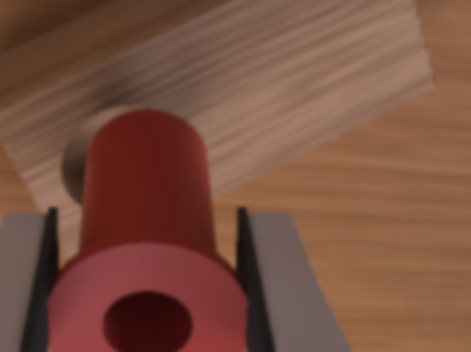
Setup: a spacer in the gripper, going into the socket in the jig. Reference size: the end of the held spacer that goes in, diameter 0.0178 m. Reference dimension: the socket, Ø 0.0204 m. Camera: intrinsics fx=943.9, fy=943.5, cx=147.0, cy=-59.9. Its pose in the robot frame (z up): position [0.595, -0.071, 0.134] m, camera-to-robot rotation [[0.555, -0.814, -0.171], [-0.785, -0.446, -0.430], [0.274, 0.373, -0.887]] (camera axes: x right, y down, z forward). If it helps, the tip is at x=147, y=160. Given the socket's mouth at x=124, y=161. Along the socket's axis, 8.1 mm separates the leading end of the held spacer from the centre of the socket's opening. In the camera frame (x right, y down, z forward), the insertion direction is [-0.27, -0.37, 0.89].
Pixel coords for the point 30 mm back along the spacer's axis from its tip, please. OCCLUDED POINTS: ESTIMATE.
x=147, y=313
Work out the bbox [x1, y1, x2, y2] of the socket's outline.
[60, 105, 186, 214]
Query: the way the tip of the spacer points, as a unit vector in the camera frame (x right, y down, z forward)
[0.00, -0.38, 0.92]
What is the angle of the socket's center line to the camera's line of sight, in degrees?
38 degrees
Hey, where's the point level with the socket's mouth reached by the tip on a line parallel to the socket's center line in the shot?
x=133, y=130
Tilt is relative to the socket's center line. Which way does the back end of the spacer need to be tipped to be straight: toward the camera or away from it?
The back end needs to be tipped away from the camera.
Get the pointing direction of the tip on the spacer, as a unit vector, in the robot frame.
[0.15, -0.23, -0.96]
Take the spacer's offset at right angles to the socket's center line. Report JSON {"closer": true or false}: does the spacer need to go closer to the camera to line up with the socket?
{"closer": false}
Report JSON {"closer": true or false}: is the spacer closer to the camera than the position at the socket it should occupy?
{"closer": true}
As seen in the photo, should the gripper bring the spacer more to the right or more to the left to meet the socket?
It should bring it more to the left.
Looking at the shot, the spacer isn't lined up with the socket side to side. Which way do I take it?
Left
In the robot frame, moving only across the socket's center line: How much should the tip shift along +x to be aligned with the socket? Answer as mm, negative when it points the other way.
-5.2
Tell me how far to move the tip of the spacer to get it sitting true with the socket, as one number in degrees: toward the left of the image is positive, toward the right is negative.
15°
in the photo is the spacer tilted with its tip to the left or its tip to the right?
right
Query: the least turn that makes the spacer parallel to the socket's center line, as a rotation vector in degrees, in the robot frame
[13, 9, 0]
